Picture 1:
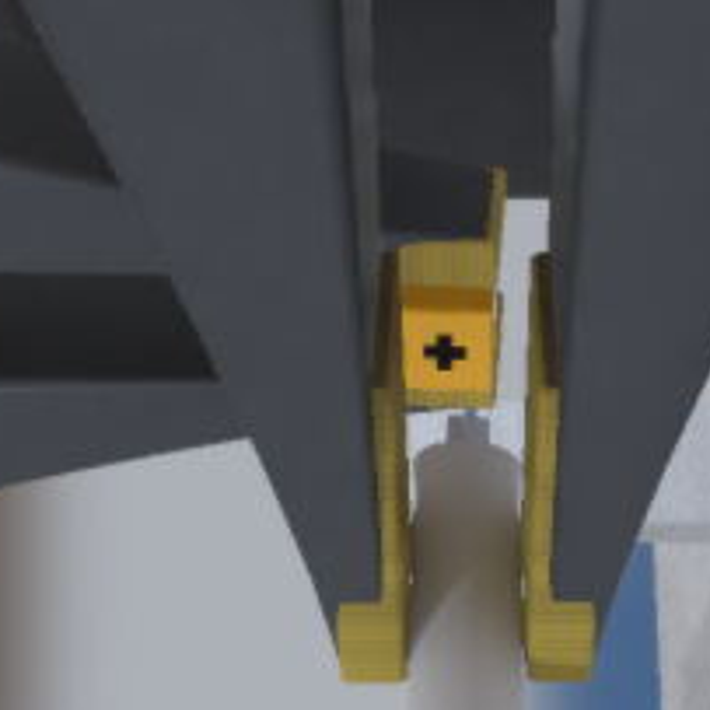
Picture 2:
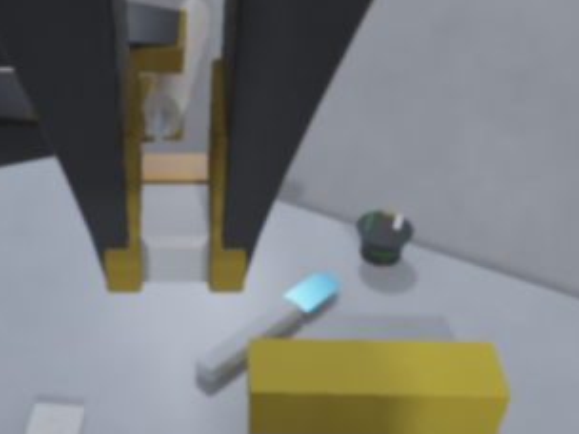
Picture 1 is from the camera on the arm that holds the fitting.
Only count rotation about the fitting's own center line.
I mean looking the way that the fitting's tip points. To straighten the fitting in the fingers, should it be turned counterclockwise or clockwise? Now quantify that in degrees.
Counterclockwise, 8.1 degrees
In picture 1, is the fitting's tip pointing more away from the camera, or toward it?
Away
